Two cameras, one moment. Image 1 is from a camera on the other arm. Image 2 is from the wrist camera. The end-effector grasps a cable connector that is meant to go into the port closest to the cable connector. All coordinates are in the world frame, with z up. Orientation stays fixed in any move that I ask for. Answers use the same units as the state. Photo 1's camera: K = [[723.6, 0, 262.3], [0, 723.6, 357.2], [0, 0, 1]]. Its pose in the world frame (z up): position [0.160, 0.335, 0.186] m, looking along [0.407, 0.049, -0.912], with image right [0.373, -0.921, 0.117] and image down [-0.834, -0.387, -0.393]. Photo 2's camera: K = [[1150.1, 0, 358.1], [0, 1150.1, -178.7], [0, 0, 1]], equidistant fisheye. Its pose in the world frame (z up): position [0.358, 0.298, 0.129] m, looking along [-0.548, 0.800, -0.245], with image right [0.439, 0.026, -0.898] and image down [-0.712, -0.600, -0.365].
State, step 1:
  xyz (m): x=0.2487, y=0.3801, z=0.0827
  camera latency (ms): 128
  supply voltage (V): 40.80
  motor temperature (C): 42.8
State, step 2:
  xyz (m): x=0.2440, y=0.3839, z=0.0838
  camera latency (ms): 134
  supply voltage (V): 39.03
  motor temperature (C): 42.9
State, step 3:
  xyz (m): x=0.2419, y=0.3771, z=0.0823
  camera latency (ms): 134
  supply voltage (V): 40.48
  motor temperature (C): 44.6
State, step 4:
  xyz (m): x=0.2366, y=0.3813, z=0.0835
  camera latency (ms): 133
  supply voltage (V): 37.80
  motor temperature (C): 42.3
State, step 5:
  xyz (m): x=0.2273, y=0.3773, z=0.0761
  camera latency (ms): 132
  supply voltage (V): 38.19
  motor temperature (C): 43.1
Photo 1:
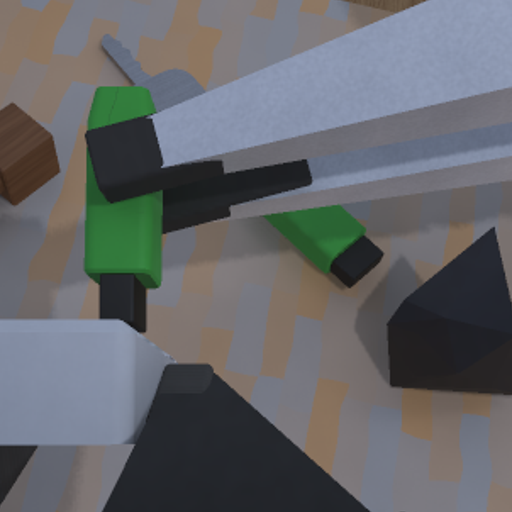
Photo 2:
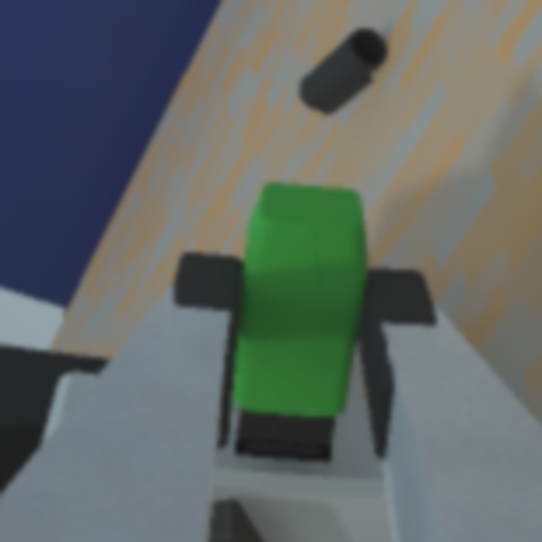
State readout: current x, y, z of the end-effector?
x=0.2273, y=0.3773, z=0.0761

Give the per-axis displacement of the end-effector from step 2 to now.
x=-0.0167, y=-0.0066, z=-0.0077

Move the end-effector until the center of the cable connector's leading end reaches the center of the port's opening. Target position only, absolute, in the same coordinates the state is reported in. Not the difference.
x=0.2244, y=0.3760, z=0.0751
